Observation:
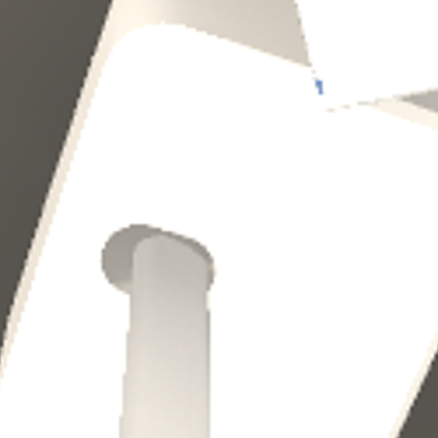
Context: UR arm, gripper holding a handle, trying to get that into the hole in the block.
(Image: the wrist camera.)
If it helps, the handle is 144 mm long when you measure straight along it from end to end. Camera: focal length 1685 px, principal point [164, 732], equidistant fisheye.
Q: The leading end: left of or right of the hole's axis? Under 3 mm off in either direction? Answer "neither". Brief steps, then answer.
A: Leading end at [171, 250], hole at [158, 265]
Gap along the axis ≈ 0.2 mm
Pushed straight in, it lands at [171, 250]
Its miss has a component of 13.3 px right
Scale that way ≈ 7.9 px/mm
Offset = 13.3 / 7.9 = 1.7 mm
So: neither

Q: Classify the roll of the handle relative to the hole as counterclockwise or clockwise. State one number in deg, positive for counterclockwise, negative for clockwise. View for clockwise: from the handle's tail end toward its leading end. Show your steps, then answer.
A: Across its leading end, its midline runs from [150, 241] to [192, 260]
Matched to the hole, that would run from [149, 244] to [193, 257]
So it's rolled about 8° clockwise
So: -8

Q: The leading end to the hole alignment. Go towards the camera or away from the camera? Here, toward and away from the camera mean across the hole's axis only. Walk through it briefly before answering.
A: Leading end at [171, 250], hole at [158, 265]
Gap along the axis ≈ 0.2 mm
Pushed straight in, it lands at [171, 250]
Its miss has a component of 16.0 px towards the camera
Scale that way ≈ 7.21 px/mm
Offset = 16.0 / 7.21 = 2.2 mm
So: away

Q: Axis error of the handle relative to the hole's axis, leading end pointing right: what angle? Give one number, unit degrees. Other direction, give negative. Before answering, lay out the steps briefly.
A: Leading end at [171, 250]
30 mm back along its center line: [168, 357]
If it were straight, that would be at [170, 352]
The difference has a component of 2.2 px left
At about 9.03 px/mm, that's 2.2 / 9.03 = 0.2 mm
Its tail end leans asin(0.2 / 30) = 0° that way
So: 0

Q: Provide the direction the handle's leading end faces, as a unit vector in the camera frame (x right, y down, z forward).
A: [0.02, -0.64, 0.77]

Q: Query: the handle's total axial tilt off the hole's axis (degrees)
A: 1°
